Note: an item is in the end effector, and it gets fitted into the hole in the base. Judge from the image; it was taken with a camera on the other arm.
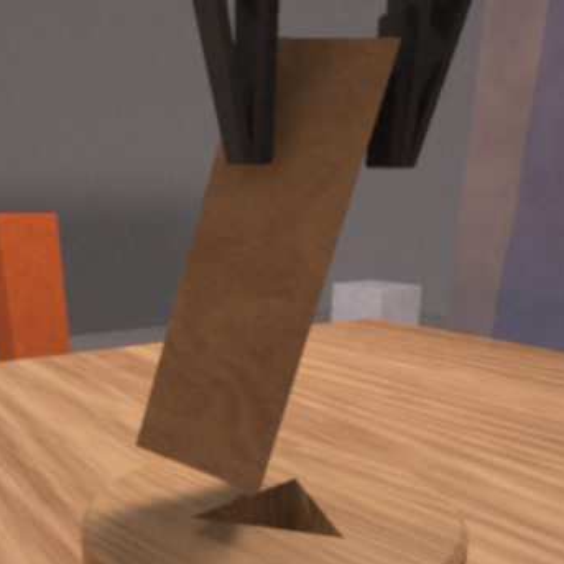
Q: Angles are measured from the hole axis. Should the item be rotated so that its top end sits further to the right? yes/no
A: no
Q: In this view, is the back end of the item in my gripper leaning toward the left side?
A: No
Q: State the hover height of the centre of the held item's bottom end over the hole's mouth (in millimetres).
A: 6.5
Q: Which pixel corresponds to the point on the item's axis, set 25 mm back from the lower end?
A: (255, 341)
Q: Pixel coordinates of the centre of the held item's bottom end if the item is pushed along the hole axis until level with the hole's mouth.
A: (217, 501)
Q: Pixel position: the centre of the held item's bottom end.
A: (216, 470)
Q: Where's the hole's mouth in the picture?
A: (276, 509)
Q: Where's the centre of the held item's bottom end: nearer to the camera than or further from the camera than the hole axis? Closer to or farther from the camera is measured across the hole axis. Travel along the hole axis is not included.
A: further
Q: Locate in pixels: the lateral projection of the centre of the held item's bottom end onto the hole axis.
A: (277, 477)
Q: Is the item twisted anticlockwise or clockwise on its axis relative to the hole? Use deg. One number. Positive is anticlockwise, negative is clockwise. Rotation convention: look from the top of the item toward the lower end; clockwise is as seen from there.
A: -16
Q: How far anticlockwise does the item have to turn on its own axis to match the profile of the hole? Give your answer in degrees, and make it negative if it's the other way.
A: 16
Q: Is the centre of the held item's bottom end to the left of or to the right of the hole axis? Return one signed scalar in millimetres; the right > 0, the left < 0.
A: -11.4
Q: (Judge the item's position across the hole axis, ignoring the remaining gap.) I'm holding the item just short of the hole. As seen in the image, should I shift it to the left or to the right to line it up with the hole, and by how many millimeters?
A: To the right, 11.4 mm
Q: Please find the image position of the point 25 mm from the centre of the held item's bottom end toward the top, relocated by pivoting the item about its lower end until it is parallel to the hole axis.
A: (215, 337)
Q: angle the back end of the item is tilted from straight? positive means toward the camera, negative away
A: -14°
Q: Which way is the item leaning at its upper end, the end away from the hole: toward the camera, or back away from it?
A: Back away from it
